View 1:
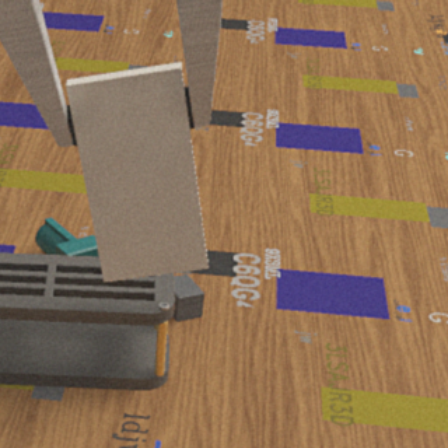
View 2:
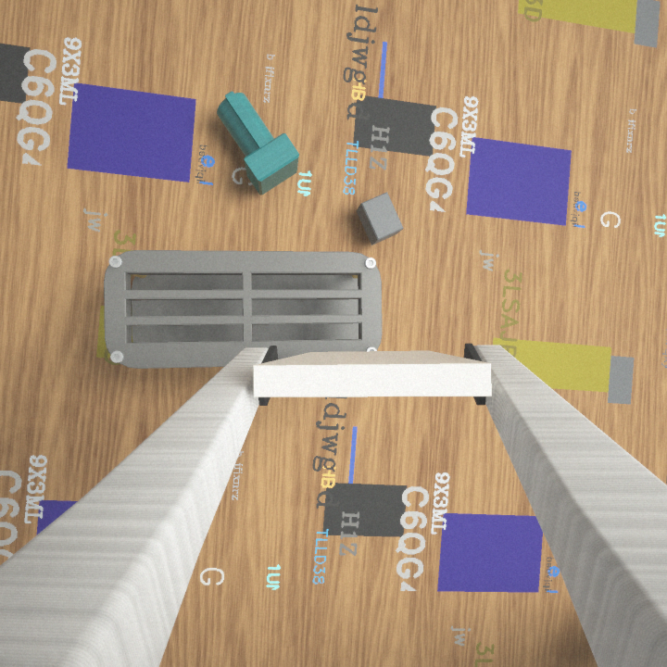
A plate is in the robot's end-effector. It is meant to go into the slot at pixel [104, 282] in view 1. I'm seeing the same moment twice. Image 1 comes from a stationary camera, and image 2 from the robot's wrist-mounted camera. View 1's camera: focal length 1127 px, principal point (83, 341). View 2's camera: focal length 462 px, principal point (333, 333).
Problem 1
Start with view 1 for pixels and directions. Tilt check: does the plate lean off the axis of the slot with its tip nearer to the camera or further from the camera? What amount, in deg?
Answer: 1° nearer
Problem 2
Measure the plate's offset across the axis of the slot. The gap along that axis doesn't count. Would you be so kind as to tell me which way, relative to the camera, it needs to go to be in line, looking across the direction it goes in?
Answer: Away from the camera
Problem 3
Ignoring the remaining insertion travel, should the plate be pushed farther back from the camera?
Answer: Yes.
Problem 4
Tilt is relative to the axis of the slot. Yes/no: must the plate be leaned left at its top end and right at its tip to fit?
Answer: no
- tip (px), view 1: (156, 271)
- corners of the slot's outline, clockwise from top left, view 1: (54, 276), (154, 280), (154, 288), (53, 283)
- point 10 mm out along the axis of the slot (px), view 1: (104, 264)
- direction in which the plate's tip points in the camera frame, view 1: [0.18, 0.83, 0.53]
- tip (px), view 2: (369, 359)
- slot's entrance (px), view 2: (307, 306)
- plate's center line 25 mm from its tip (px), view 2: (369, 362)
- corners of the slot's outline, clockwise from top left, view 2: (251, 298), (360, 298), (361, 314), (251, 315)
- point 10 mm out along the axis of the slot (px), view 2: (308, 305)
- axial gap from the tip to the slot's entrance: 21.2 mm
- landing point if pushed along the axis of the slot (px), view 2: (360, 356)
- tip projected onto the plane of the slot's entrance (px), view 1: (153, 309)
